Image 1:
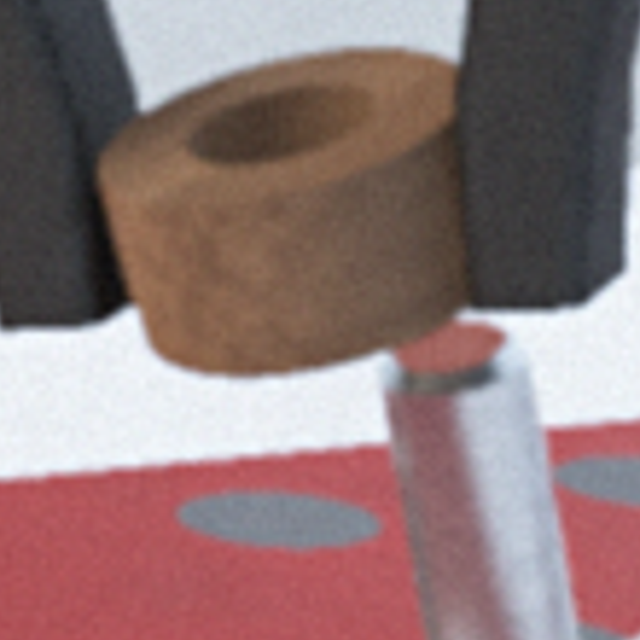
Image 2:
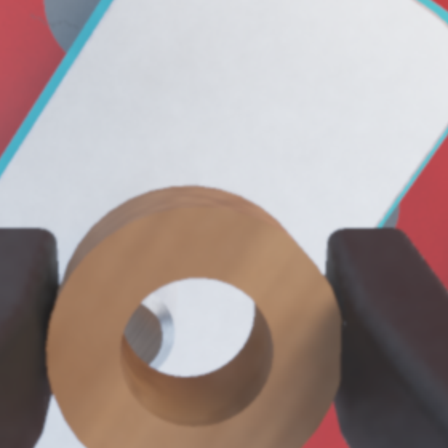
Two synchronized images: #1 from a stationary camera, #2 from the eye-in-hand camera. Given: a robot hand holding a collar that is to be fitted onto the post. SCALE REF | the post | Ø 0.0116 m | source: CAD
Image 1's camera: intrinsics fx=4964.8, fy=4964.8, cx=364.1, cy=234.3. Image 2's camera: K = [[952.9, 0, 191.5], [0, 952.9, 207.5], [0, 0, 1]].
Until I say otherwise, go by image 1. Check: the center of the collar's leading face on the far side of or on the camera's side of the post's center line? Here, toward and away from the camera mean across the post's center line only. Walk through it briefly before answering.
Image 1: leading end at x=326, y=295, post at x=450, y=345
Image 2: leading end at x=187, y=312, post at x=124, y=336
Let g be the gap along the axis, d the offset away from image 1's camera, and s the offset to the right in image 1
s ≈ -8.4 mm
In image 1 it looks 5.2 mm out along the axis: 0.91 g + 0.42 d + 0.01 s = 5.2
In image 2 it looks -4.0 mm out along the axis: 0.31 g + 0.81 d + 0.5 s = -4.0
Solving: g = 6.9 mm, d = -2.4 mm
=> camera's side
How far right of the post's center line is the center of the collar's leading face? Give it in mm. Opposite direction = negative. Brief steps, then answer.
Leading end at x=326, y=295, post at x=450, y=345
Gap along the axis ≈ 6.9 mm
Pushed straight on, it lands at x=341, y=378
Its miss has a component of 112.7 px left
Scale that way ≈ 13.38 px/mm
Offset = 112.7 / 13.38 = 8.4 mm
=> -8.4
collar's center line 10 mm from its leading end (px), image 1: x=294, y=173
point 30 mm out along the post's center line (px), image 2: x=100, y=443
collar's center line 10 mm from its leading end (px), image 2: x=194, y=340
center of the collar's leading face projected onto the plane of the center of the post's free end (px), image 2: x=187, y=295
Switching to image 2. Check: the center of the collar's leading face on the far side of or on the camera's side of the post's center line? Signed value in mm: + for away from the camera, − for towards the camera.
-5.8
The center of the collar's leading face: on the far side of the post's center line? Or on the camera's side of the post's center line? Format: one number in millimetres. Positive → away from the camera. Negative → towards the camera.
-5.8
